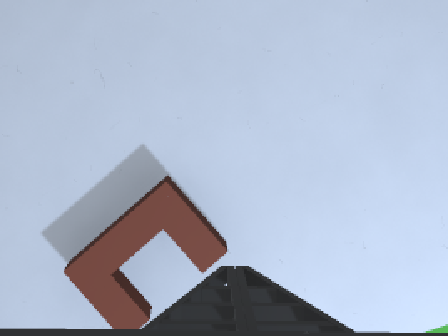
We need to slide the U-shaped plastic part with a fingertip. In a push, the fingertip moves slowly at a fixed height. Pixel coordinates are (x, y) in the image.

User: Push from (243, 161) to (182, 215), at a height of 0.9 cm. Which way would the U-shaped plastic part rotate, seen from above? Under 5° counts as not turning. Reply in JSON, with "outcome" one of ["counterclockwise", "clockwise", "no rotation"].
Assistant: {"outcome": "no rotation"}
